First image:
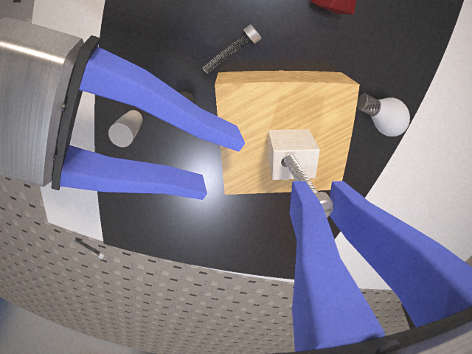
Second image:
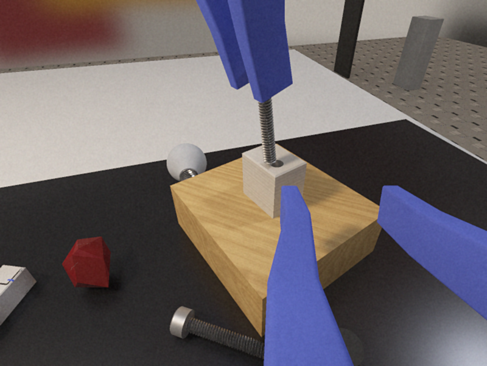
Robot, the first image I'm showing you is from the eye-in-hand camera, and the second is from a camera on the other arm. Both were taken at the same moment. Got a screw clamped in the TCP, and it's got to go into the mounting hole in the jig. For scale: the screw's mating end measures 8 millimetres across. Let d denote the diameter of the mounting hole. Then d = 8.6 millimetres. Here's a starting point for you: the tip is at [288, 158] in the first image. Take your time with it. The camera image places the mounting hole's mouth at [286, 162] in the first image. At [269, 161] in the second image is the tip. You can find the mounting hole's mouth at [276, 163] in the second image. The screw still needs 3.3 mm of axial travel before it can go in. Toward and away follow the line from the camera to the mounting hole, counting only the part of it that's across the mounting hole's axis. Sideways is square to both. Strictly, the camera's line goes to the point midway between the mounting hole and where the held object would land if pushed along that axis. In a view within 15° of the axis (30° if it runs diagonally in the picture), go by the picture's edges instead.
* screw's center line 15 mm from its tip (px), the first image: [296, 170]
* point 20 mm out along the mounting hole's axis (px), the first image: [291, 178]
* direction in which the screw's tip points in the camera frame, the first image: [-0.18, -0.58, 0.80]
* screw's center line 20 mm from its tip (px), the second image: [267, 129]
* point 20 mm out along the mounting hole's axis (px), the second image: [278, 134]
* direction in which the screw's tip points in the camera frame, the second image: [0.12, 0.88, 0.47]
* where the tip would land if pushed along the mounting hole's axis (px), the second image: [269, 165]
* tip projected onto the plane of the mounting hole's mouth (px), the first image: [288, 156]
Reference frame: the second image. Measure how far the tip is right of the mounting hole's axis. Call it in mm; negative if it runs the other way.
-4.1
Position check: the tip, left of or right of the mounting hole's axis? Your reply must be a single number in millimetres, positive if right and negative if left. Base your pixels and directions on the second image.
-4.1
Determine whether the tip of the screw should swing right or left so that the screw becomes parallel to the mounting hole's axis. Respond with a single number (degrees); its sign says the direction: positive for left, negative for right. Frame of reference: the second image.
6.3
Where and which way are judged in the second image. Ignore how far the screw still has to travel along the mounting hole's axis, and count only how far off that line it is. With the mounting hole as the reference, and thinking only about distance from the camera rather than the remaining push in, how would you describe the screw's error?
Closer to the camera than the target
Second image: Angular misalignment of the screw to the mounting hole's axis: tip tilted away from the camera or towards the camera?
towards
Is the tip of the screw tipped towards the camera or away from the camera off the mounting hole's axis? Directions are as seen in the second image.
towards
